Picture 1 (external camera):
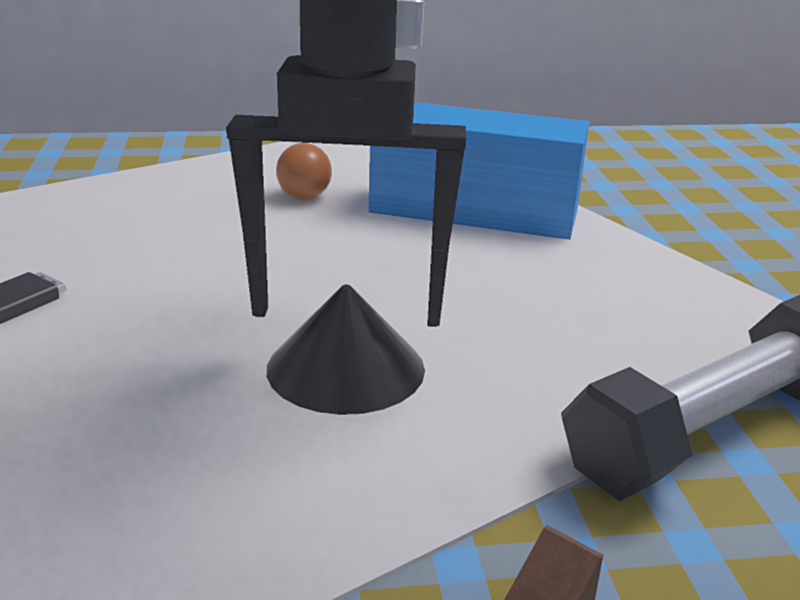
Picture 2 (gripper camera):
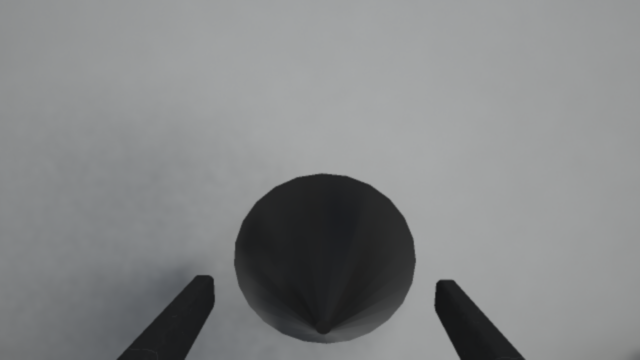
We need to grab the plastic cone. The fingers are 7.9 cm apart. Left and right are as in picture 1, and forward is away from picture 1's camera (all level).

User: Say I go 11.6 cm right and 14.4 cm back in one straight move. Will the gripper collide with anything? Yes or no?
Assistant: Yes
